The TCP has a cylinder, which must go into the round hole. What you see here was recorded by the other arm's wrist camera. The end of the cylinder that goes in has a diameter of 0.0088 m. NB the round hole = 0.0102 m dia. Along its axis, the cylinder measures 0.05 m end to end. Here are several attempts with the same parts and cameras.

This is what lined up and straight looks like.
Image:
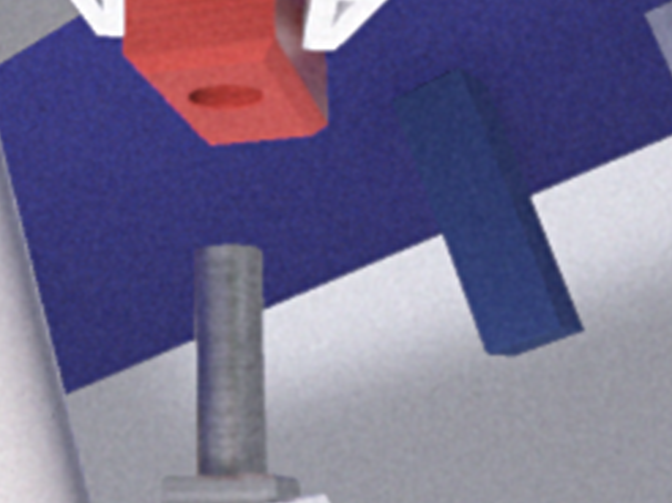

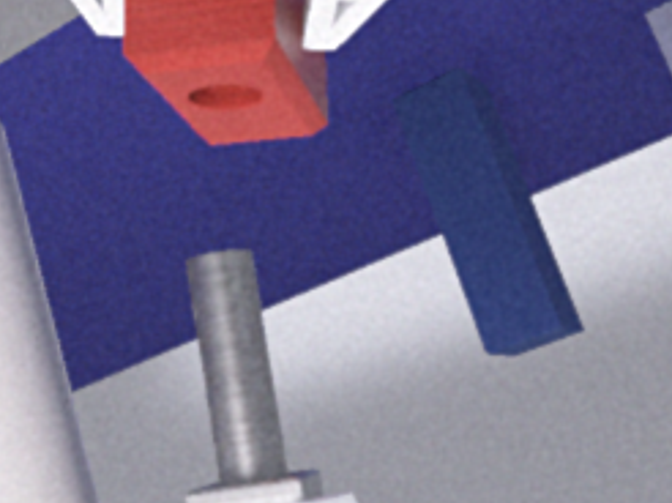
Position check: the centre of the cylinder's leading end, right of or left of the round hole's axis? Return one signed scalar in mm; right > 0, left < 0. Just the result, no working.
-1

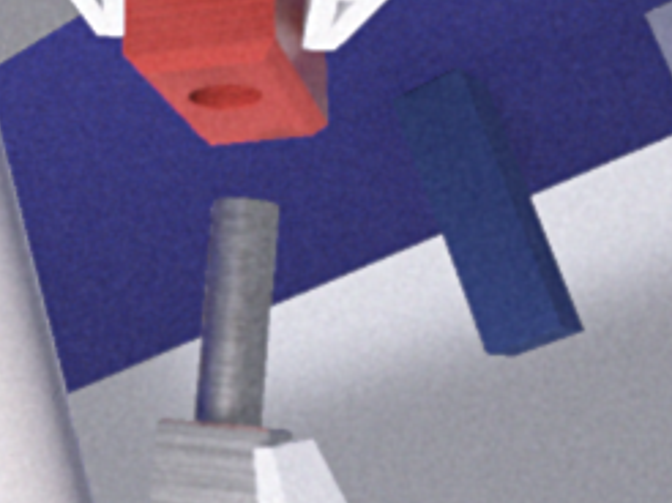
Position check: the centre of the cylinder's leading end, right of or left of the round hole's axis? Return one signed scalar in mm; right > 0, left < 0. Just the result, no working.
2

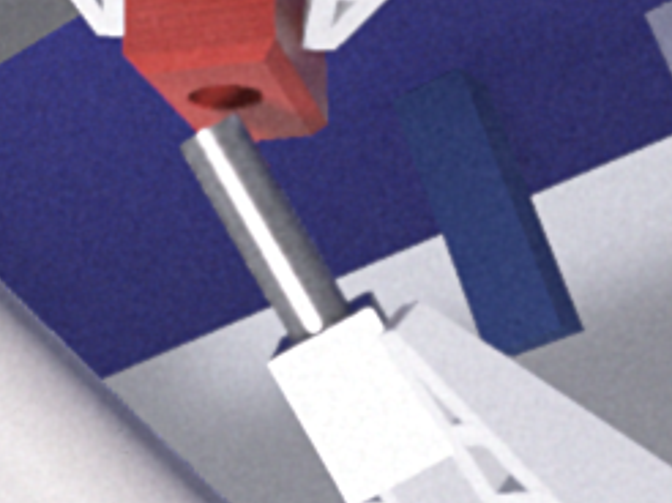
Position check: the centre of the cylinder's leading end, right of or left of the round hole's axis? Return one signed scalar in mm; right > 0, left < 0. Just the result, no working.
-2
